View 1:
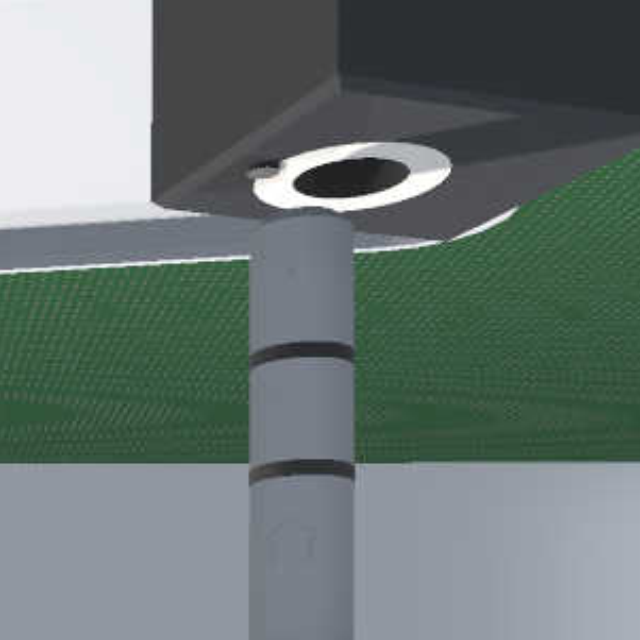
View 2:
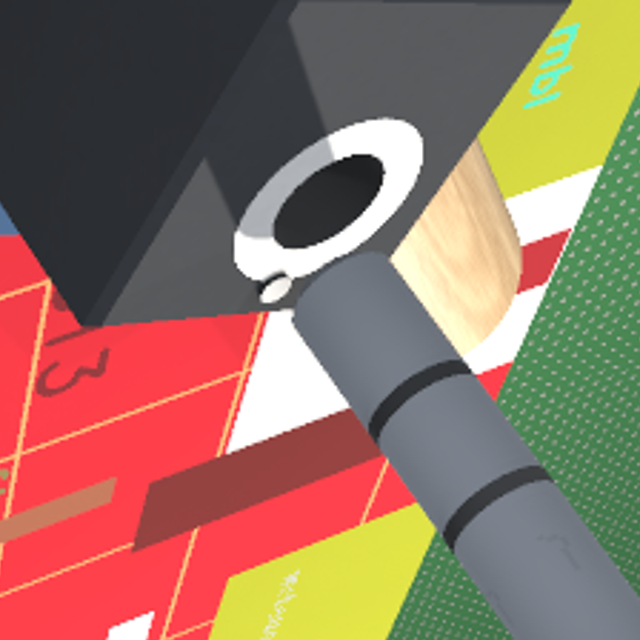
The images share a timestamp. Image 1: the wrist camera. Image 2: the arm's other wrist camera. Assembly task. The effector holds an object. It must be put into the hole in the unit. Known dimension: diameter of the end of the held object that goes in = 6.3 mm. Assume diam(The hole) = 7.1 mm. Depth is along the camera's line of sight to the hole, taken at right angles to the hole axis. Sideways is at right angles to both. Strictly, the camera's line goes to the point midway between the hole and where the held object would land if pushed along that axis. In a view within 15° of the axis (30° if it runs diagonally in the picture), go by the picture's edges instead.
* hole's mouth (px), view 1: (350,178)
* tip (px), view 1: (301,218)
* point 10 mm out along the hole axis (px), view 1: (350,329)
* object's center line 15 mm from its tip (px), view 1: (301,446)
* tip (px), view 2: (332,281)
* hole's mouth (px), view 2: (328,202)
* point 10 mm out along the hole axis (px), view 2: (425,334)
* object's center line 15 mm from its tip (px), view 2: (479,484)
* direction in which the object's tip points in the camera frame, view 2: [-0.46, -0.79, 0.40]
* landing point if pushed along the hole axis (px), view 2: (306,244)
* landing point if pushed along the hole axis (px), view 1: (301,175)
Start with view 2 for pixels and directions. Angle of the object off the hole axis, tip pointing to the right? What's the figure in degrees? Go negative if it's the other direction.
0.0
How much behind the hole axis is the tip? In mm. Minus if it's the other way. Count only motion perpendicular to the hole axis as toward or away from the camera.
2.3
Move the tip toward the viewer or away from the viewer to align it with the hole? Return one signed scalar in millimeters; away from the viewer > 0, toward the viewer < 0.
-2.3
